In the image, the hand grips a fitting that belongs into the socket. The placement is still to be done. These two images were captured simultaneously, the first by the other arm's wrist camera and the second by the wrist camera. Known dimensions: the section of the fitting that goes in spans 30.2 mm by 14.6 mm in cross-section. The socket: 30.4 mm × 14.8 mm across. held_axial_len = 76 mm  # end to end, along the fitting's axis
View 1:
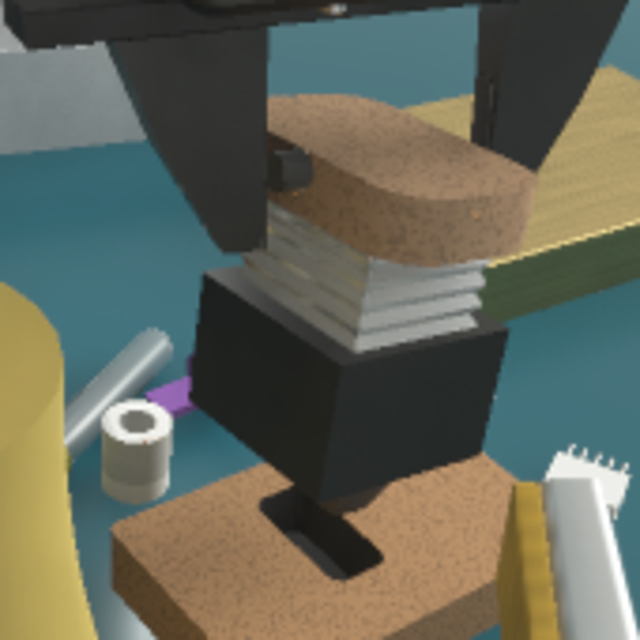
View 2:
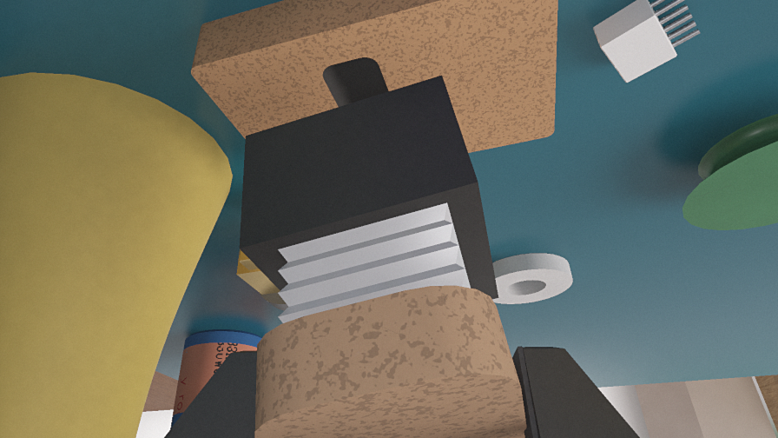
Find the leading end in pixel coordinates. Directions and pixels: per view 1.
(323,486)
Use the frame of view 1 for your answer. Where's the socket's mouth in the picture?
(319,530)
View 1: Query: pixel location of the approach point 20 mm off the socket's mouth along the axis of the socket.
(330,459)
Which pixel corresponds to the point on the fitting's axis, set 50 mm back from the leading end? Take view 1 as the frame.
(360,268)
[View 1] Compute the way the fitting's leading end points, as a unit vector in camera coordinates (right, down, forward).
[-0.14, 0.87, 0.47]
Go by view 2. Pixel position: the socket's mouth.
(364,102)
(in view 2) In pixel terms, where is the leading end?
(365,133)
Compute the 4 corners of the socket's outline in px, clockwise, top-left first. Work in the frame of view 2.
(318,68), (374,54), (404,131), (356,142)
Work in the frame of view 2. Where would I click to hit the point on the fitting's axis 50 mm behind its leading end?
(392,305)
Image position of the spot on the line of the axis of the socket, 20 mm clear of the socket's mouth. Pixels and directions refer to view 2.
(366,161)
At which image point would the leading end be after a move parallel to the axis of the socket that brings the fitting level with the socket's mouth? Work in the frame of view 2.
(364,100)
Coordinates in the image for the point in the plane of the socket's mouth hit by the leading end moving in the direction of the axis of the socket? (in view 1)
(317,527)
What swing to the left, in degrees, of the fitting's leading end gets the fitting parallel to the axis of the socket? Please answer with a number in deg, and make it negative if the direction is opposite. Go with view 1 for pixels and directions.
-1
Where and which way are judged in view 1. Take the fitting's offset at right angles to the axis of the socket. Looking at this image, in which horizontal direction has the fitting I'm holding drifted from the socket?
To the left.
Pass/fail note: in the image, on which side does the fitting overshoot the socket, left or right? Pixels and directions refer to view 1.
Left
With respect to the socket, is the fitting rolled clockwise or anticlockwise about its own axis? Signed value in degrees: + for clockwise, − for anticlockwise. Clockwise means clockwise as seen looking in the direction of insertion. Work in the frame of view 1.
1
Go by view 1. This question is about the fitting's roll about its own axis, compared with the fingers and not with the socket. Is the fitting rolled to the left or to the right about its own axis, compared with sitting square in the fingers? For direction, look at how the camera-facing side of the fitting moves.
right
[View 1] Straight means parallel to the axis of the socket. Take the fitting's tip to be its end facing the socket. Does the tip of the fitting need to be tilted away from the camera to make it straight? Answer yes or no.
yes
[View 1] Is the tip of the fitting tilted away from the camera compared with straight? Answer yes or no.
no
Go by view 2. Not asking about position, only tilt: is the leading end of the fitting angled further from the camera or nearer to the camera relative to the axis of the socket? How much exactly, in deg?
further, 7°
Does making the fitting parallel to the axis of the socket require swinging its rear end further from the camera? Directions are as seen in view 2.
yes
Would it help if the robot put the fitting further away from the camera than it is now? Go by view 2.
Yes
